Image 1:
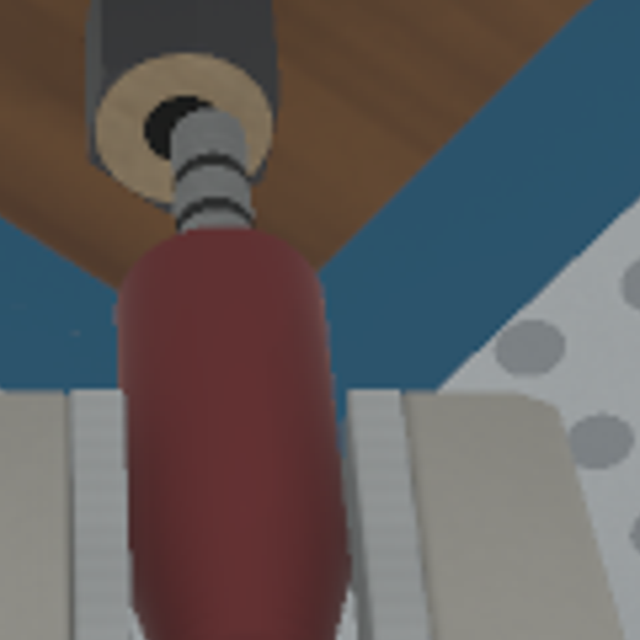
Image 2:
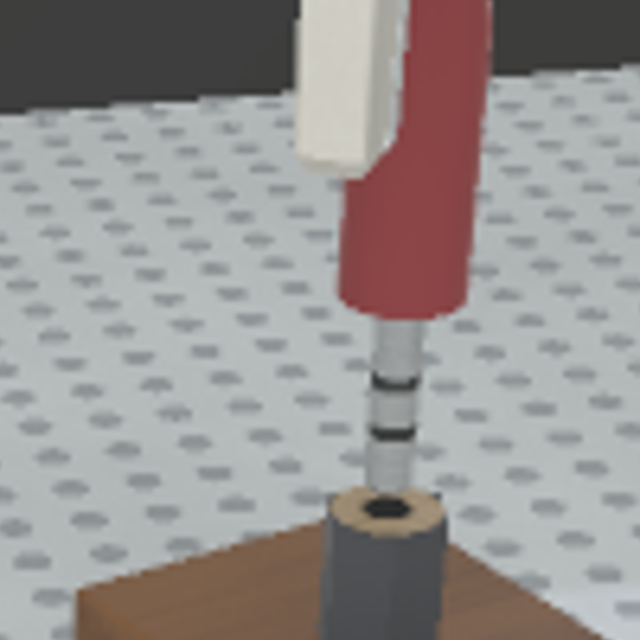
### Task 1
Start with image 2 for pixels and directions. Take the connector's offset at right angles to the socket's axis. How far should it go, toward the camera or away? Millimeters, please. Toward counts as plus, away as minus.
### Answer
+1 mm
